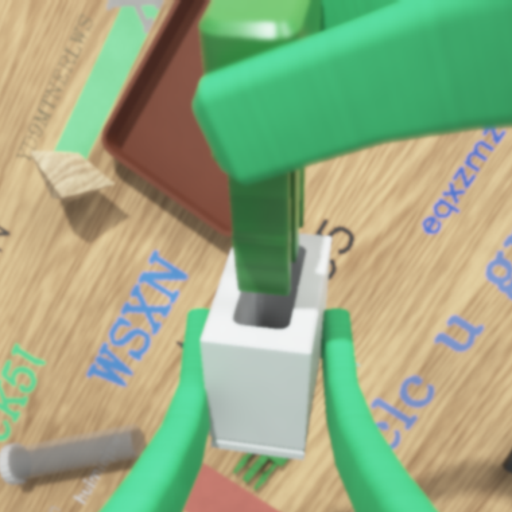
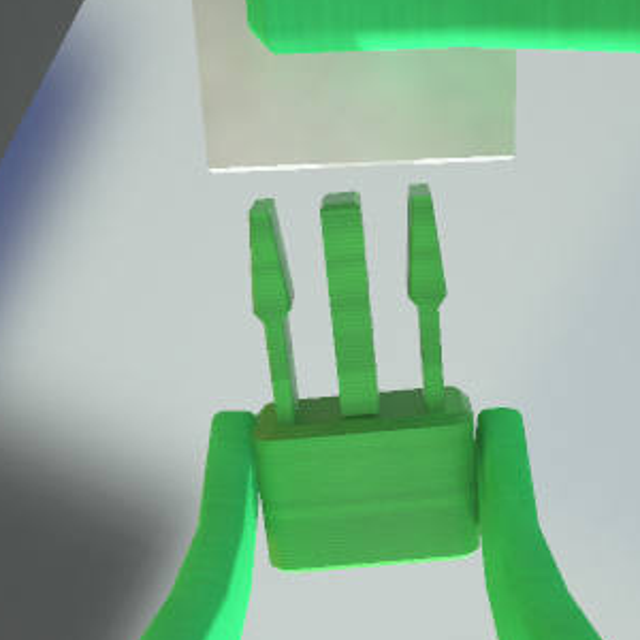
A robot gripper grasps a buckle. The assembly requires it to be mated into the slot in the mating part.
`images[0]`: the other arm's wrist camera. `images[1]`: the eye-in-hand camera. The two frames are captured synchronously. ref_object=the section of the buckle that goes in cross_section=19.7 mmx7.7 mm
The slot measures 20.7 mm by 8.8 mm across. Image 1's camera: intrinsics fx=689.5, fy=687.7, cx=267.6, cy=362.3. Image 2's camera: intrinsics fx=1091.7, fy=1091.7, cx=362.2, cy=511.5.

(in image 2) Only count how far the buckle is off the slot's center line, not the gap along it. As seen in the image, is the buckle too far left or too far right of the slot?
Too far left

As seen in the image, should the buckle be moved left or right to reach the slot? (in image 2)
Right

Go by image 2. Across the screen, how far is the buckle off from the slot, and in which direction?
2 mm to the left

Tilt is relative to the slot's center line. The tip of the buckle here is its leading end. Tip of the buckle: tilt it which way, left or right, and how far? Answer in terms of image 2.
2.9° to the right

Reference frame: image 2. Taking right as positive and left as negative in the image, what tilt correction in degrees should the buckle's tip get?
2.9°

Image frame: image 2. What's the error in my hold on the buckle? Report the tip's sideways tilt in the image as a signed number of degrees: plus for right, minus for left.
-2.9°
